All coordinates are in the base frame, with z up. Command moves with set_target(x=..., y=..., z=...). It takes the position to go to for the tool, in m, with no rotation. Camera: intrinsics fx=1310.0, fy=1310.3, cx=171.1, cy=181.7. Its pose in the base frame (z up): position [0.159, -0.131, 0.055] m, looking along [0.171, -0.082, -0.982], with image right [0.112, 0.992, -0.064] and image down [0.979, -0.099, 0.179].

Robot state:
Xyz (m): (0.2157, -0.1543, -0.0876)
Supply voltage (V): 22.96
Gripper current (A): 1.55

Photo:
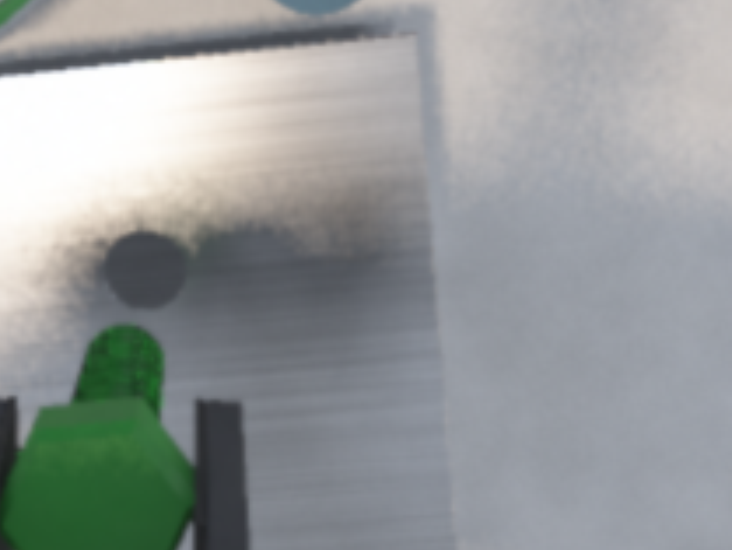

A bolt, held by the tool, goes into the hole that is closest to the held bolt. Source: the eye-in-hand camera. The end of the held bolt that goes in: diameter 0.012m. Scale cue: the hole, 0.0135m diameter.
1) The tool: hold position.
set_target(x=0.2157, y=-0.1543, z=-0.0876)
